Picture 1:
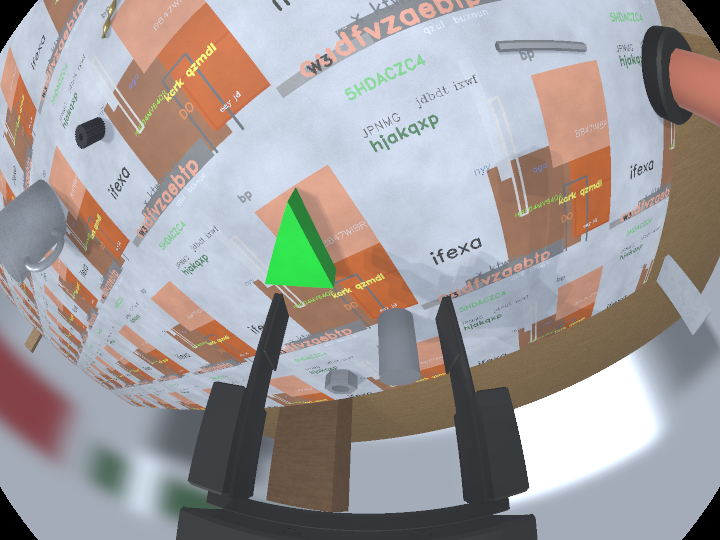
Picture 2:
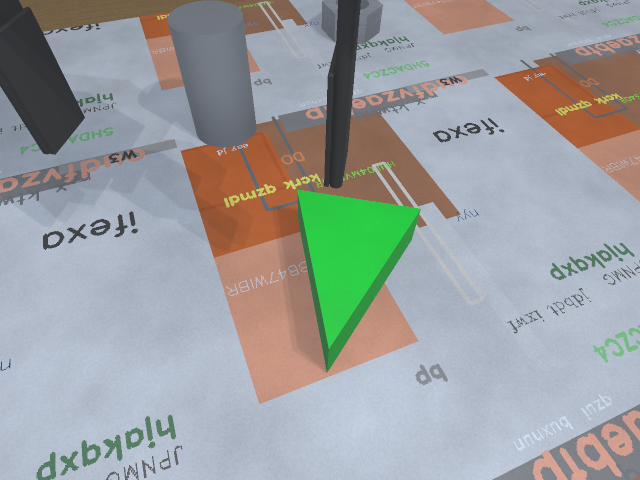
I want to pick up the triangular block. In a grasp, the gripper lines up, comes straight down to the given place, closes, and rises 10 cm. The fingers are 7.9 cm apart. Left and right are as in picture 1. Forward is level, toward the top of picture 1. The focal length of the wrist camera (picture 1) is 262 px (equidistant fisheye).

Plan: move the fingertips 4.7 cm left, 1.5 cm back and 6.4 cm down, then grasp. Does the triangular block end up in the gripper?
Yes.

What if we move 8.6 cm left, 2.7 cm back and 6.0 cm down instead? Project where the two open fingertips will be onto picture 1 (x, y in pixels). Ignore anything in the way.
(212, 267) and (301, 269)

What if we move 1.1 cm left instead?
(266, 304) and (417, 308)

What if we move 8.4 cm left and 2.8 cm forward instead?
(145, 263) and (264, 264)

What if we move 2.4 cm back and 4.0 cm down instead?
(305, 283) and (420, 285)

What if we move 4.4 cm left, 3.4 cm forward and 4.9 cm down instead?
(229, 205) and (356, 201)

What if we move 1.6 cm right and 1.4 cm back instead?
(318, 323) and (459, 323)

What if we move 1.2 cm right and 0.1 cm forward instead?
(307, 304) and (460, 305)

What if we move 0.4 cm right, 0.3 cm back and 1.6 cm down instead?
(300, 287) and (439, 289)
